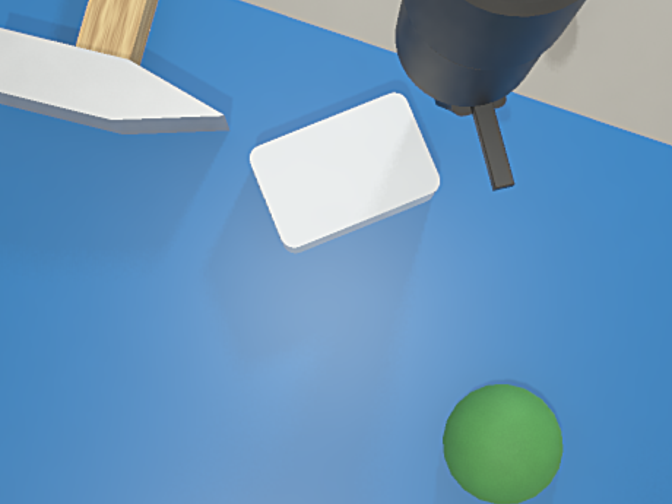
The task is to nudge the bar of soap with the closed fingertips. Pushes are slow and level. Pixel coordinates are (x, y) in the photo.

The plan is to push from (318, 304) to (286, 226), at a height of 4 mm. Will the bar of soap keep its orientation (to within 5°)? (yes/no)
no
